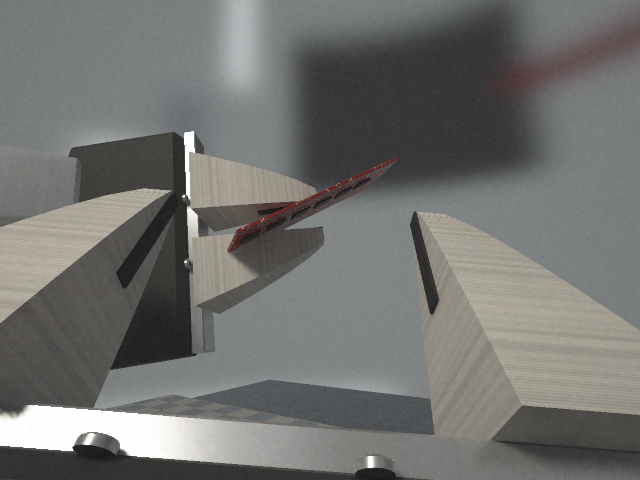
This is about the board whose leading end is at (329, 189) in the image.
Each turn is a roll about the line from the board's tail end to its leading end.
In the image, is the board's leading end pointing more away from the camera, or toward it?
Toward

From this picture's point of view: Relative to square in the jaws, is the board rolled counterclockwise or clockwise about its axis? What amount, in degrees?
25° counterclockwise
